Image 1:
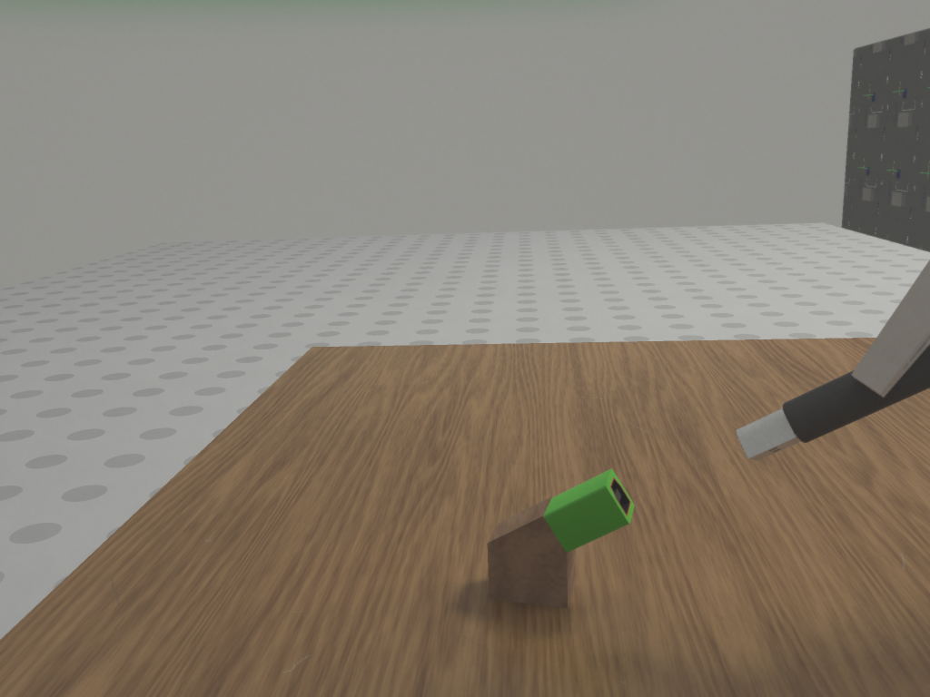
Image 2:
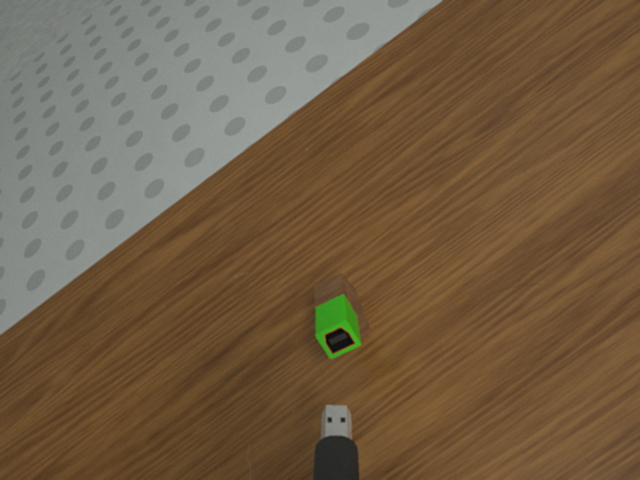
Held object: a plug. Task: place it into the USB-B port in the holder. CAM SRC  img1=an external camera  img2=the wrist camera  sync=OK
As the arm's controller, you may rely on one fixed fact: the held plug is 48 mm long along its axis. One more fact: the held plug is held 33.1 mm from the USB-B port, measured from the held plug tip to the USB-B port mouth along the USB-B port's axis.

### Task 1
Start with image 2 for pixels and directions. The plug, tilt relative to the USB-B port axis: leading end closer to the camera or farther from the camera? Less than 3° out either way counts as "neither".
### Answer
neither
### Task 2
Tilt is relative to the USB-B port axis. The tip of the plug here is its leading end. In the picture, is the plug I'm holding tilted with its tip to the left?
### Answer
No
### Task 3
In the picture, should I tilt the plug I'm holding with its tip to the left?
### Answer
Yes
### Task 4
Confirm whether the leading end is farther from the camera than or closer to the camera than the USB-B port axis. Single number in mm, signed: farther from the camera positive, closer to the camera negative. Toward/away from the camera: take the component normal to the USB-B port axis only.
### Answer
+2.4
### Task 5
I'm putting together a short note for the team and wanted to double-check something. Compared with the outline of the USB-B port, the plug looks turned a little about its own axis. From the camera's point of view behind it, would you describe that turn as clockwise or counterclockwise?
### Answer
Clockwise
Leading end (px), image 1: (744, 445)
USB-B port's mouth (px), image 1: (620, 495)
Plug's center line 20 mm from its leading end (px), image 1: (826, 408)
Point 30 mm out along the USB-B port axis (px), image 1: (729, 443)
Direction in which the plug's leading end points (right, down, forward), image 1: [-0.79, 0.47, 0.40]
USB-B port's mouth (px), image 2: (338, 339)
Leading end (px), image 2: (336, 415)
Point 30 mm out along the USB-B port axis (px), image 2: (342, 400)
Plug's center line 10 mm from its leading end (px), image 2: (336, 443)
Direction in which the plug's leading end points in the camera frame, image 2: [0.03, -0.39, 0.92]
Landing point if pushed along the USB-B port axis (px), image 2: (332, 346)
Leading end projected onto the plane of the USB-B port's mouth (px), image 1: (621, 504)
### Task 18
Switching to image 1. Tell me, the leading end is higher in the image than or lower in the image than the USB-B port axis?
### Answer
Lower
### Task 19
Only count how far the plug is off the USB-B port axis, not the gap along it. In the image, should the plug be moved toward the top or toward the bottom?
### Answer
Top
